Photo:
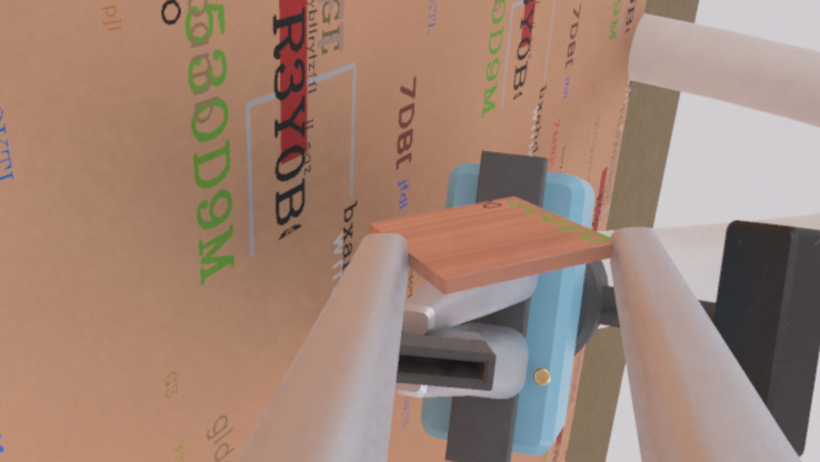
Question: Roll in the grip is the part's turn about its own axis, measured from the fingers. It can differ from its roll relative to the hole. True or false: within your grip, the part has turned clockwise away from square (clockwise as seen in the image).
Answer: False
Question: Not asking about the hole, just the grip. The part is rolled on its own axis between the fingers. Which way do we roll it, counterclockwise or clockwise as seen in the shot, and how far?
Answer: Clockwise, 4°
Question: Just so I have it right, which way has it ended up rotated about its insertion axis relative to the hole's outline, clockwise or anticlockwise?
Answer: Anticlockwise
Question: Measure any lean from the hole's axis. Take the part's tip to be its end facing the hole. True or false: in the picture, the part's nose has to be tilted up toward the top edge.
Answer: False
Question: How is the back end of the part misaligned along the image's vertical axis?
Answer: Tilted down
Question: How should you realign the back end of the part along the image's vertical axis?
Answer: Tilt it up
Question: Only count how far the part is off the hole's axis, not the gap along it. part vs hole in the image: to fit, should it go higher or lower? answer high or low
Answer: low
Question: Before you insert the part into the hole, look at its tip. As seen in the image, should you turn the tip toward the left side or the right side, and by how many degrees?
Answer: The right side, 15 degrees
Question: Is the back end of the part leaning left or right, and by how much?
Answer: Right, 15°
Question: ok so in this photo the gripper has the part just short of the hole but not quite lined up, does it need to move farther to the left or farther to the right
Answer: farther to the left
